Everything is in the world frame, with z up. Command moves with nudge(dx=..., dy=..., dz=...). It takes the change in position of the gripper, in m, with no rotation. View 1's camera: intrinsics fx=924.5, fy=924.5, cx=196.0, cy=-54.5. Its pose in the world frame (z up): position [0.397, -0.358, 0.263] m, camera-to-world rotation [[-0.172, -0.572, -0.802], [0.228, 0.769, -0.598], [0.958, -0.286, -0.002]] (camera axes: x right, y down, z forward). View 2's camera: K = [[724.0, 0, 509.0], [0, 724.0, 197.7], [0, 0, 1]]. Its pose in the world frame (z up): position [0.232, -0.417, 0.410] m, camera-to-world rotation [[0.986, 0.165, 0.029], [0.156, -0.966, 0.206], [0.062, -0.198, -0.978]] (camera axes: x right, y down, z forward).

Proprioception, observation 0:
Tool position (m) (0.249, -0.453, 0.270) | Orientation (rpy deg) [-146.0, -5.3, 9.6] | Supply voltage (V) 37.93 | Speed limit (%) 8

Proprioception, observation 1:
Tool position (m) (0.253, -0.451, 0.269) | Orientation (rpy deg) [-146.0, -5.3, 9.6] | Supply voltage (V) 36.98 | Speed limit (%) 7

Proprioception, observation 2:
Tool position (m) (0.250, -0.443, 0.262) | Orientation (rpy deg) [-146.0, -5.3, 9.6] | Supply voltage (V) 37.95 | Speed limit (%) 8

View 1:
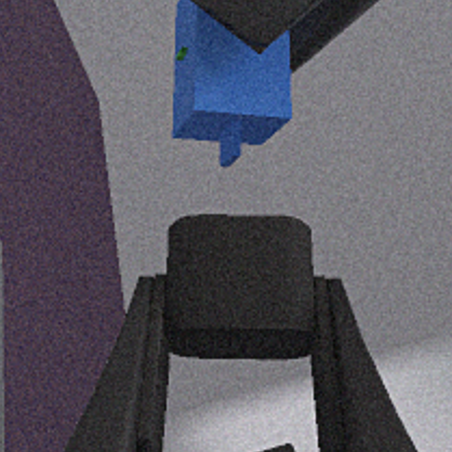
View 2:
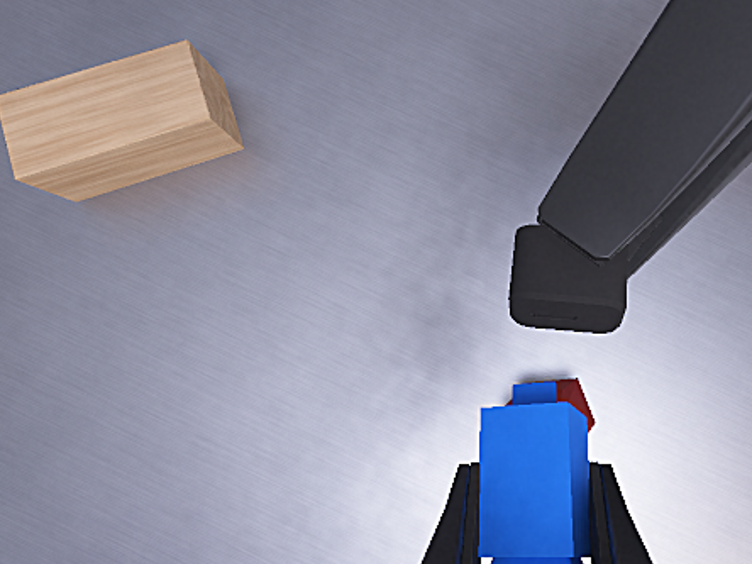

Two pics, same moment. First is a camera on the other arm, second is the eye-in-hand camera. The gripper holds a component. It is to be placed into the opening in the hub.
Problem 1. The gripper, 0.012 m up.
nudge(dx=0.000, dy=0.000, dz=0.012)
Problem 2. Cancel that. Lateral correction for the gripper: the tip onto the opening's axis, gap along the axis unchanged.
nudge(dx=0.003, dy=0.000, dz=0.001)
